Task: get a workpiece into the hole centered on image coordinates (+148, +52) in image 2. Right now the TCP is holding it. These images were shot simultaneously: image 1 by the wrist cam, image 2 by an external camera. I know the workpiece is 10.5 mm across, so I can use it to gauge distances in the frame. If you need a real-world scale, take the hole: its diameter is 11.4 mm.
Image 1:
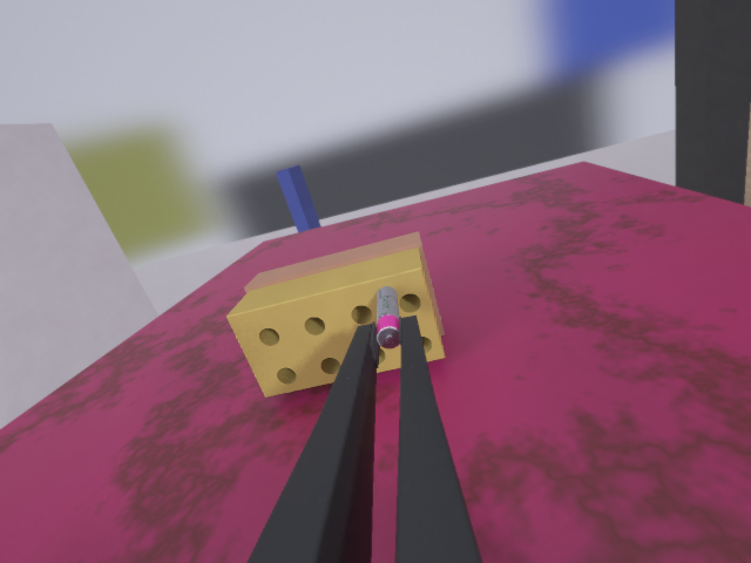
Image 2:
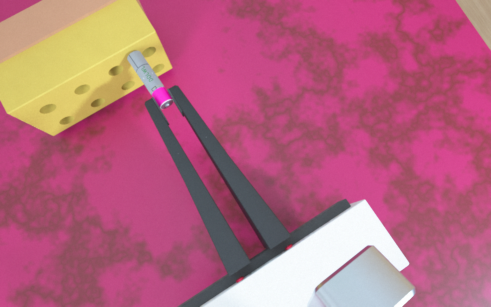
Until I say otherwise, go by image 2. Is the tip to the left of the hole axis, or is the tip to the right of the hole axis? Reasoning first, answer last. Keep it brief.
Tip at x=133, y=55, hole at x=148, y=52
Gap along the axis ≈ 1.8 mm
Pushed straight in, it lands at x=132, y=53
Its miss has a component of 14.6 px to the left
Scale that way ≈ 1.41 px/mm
Offset = 14.6 / 1.41 = 10.4 mm
Answer: Left
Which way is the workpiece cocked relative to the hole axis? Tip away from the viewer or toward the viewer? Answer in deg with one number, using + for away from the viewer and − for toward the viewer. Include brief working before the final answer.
Tip at x=133, y=55
30 mm back along its center line: x=156, y=88
If it were straight, that would be at x=154, y=89
The difference has a component of 0.0 px toward the viewer
At about 0.67 px/mm, that's 0.0 / 0.67 = 0.0 mm
Its back end leans asin(0.0 / 30) = 0° that way
Answer: 0
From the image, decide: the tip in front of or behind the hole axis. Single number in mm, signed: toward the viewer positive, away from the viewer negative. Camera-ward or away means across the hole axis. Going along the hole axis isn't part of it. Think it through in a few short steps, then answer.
Image 2: tip at x=133, y=55, hole at x=148, y=52
Image 1: tip at x=387, y=295, hole at x=410, y=303
Let g be the gap along the axis, d the offset away from image 2's camera, and s the offset to the right in image 2
s ≈ -10.4 mm
In image 2 it looks -3.0 mm out along the axis: 0.86 g + 0.52 d + 0.01 s = -3.0
In image 1 it looks -5.2 mm out along the axis: 0.44 g + 0.89 d - 0.16 s = -5.2
Solving: g = 1.8 mm, d = -8.6 mm
Answer: +8.6
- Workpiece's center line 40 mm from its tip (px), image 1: x=389, y=333
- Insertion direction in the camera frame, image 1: [0.02, -0.36, 0.93]
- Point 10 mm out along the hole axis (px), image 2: x=155, y=62
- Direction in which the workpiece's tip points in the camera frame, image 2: [-0.57, -0.80, 0.18]
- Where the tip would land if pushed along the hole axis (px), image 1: x=387, y=293
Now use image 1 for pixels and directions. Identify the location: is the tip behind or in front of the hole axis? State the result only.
In front
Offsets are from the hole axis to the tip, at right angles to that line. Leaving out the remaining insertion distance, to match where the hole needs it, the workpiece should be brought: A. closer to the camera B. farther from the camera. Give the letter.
B
